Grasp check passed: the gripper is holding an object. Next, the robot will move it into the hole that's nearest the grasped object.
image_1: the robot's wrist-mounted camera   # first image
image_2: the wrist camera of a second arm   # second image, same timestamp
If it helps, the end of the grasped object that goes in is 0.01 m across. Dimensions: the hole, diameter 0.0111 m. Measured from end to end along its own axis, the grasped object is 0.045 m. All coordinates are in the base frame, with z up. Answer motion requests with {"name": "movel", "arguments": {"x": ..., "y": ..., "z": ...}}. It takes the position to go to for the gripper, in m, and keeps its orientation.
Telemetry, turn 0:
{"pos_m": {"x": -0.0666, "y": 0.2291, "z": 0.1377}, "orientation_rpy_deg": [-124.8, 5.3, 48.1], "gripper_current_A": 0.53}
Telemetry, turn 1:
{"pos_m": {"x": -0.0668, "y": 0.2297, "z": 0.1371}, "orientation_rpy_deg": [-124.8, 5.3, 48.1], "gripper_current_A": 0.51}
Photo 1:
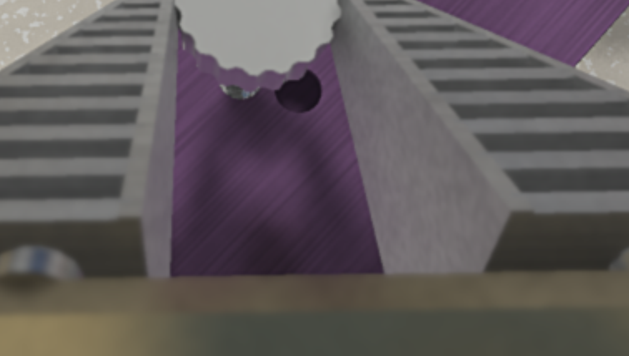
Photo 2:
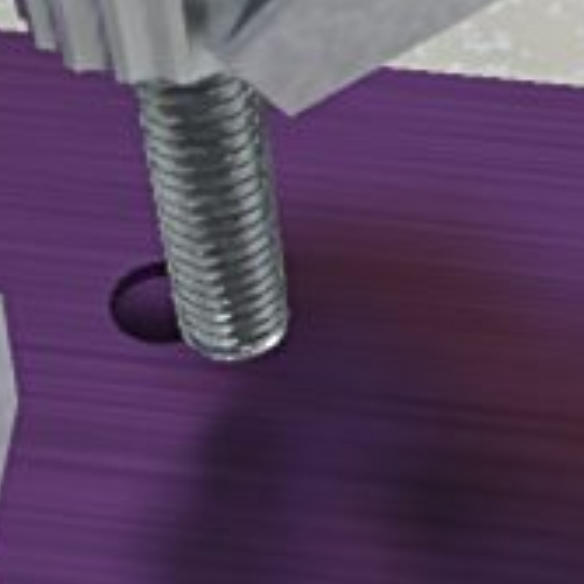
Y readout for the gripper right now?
0.2297 m

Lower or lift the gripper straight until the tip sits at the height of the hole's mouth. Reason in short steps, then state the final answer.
Now at {"x": -0.0668, "y": 0.2297, "z": 0.1371}
Move by {"x": 0.0000, "y": 0.0000, "z": -0.0093}
x: -0.0668 + 0.0000 = -0.0668
y: 0.2297 + 0.0000 = 0.2297
z: 0.1371 - 0.0093 = 0.1278
Answer: {"name": "movel", "arguments": {"x": -0.0668, "y": 0.2297, "z": 0.1278}}
